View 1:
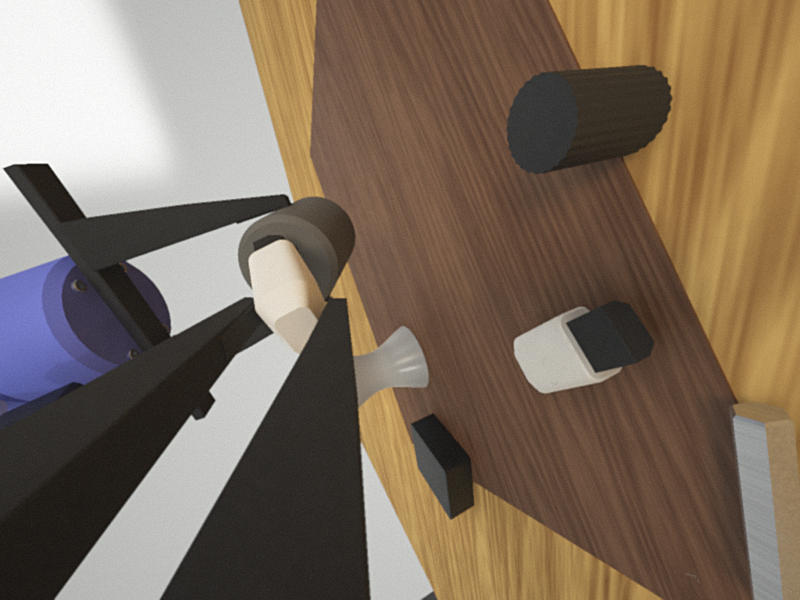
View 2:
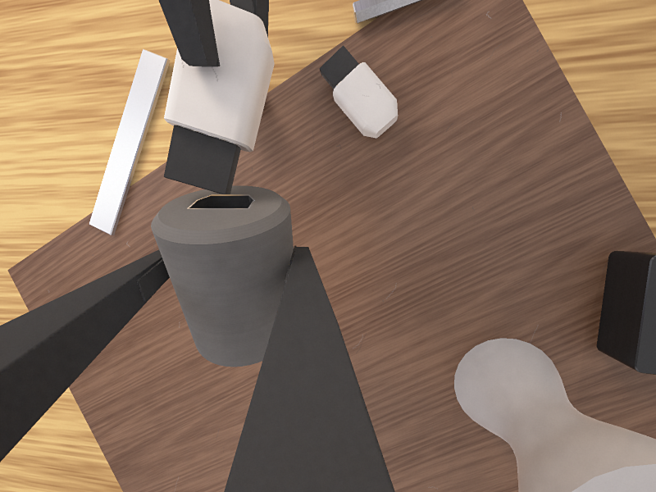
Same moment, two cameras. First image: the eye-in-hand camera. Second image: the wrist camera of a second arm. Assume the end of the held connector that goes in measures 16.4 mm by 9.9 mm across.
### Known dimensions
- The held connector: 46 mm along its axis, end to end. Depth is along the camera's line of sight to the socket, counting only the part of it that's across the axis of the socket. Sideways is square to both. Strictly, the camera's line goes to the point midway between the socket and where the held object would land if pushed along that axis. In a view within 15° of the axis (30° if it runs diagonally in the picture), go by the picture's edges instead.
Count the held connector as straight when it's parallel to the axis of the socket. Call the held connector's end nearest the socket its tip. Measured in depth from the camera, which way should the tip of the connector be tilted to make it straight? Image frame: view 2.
Away from the camera

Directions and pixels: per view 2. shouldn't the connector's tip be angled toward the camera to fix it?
no

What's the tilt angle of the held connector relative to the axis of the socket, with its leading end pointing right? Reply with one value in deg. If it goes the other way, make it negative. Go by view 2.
-24

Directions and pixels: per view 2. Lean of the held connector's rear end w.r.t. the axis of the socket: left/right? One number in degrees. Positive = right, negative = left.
24

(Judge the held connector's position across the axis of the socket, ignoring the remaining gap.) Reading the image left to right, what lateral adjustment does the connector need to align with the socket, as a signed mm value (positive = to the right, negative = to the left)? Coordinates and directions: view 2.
+5.5 mm

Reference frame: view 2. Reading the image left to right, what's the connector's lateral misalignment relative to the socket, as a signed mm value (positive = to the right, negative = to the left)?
-5.5 mm
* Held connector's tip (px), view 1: (278, 254)
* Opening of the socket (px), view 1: (290, 264)
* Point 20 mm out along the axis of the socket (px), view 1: (270, 285)
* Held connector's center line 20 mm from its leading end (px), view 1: (287, 281)
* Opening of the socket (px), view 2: (224, 201)
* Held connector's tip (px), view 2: (201, 186)
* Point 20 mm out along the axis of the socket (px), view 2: (209, 130)
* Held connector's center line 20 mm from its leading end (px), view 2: (216, 117)
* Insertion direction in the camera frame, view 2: [0.00, 0.86, 0.51]
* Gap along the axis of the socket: 4.7 mm
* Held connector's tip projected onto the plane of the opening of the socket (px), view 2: (204, 201)
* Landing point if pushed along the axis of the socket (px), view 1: (283, 250)

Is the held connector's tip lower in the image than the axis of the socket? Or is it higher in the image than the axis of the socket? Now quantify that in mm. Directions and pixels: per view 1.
5.6 mm higher
